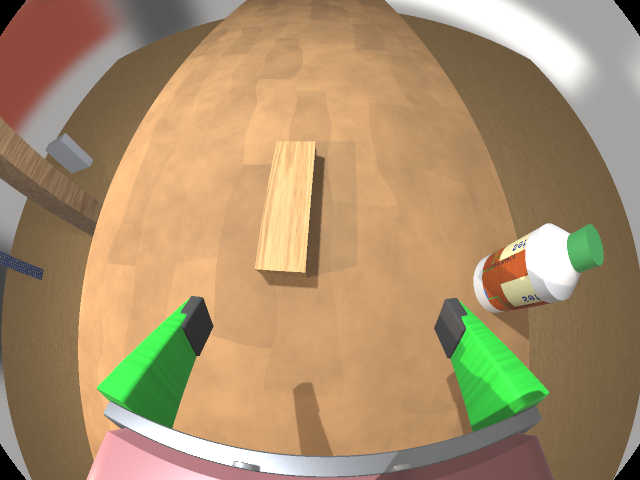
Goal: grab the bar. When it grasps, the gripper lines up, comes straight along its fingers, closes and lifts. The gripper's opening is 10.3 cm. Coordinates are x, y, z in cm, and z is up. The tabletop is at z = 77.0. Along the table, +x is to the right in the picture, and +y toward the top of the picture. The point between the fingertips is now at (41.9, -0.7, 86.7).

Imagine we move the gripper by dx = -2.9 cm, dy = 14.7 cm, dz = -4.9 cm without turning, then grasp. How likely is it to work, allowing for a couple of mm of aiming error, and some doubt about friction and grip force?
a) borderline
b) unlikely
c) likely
b
